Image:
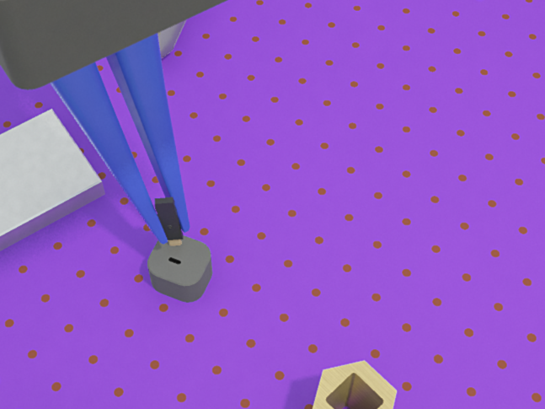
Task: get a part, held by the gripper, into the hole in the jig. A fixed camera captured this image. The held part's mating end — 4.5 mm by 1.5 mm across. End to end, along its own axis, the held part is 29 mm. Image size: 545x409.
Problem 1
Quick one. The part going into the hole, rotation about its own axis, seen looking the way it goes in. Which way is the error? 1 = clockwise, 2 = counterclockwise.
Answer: 2
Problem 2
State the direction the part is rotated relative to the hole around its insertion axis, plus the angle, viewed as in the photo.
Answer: counterclockwise, 26°
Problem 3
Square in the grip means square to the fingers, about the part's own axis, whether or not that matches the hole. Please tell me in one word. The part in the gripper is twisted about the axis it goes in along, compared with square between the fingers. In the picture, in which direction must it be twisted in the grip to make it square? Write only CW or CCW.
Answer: CCW
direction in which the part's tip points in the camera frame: [0.08, 0.56, 0.82]
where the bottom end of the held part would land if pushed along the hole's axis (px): (175, 244)
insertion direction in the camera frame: [0.02, 0.55, 0.83]
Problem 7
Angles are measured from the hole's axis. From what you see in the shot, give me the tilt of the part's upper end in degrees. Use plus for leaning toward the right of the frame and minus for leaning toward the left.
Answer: -3°
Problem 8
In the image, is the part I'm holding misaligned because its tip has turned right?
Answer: Yes
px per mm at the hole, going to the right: 2.8
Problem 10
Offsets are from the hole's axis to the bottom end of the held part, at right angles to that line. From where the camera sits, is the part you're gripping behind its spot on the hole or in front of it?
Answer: Behind
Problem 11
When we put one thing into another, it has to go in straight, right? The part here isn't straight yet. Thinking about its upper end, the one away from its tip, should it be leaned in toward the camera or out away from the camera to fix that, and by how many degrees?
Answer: In toward the camera, 2 degrees.
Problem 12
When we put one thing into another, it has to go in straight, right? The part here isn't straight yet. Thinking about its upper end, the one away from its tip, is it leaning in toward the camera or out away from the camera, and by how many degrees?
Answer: Out away from the camera, 2 degrees.
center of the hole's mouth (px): (174, 260)
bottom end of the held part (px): (175, 243)
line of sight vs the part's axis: 31 degrees
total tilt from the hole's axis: 4 degrees
